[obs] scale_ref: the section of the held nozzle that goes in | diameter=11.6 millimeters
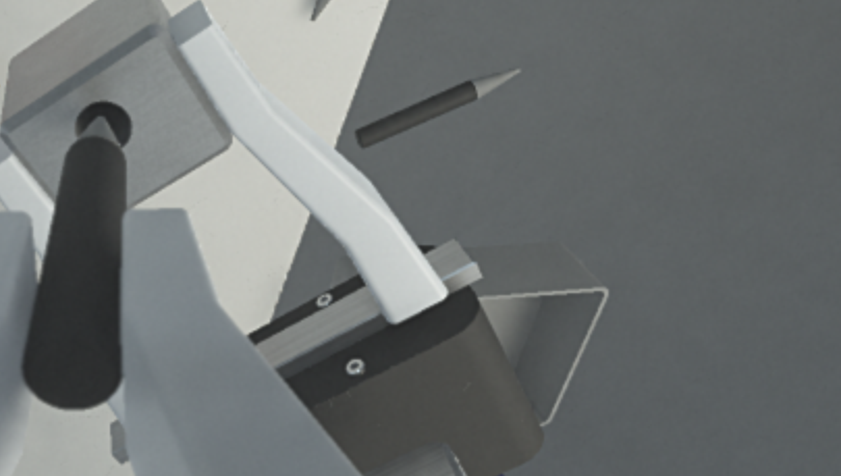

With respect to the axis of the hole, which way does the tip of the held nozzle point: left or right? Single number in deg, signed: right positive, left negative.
4

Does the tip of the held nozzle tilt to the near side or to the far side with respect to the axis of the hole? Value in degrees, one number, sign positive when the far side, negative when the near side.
6

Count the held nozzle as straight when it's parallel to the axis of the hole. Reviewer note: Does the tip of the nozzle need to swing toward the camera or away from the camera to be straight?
The tip needs to swing 6° toward the camera.

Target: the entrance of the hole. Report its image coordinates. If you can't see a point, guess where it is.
(103, 128)

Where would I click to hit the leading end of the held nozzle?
(100, 121)

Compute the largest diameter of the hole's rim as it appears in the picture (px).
58 px

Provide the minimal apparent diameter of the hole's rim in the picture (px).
54 px

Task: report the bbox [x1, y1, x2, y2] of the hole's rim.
[74, 101, 132, 155]

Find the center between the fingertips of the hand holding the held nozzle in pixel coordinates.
(81, 281)

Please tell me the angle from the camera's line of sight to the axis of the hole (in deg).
23 degrees

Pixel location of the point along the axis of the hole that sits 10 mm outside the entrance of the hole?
(105, 148)

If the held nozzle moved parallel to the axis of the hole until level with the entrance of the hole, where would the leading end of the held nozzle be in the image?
(100, 120)
